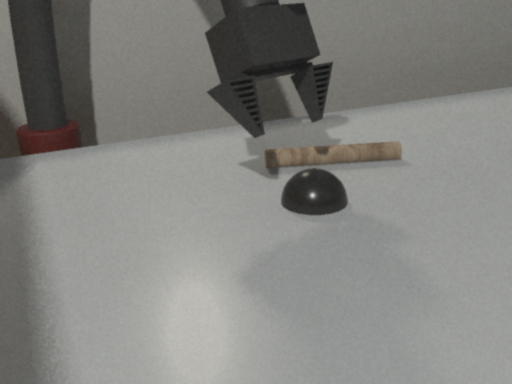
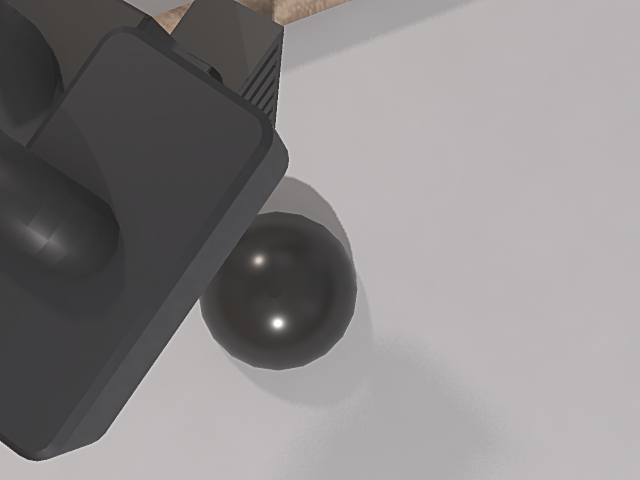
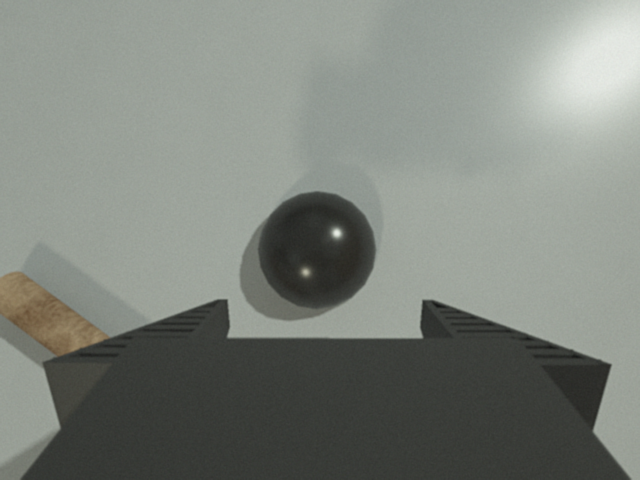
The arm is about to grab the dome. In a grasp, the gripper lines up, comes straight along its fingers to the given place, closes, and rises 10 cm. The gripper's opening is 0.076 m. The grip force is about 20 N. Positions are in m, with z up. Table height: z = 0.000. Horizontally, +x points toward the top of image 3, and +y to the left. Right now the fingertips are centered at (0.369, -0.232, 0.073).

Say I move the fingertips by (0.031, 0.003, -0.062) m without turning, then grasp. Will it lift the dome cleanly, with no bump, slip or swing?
Yes

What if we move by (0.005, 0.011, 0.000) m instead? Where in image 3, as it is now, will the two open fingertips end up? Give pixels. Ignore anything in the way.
(202, 299) and (393, 300)

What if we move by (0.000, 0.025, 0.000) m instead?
(166, 312) and (356, 313)

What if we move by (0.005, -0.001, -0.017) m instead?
(239, 298) and (412, 298)

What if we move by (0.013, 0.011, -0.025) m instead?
(218, 281) and (382, 281)

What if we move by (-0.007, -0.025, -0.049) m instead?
(300, 319) and (447, 319)

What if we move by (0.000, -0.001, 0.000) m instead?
(232, 313) and (423, 313)
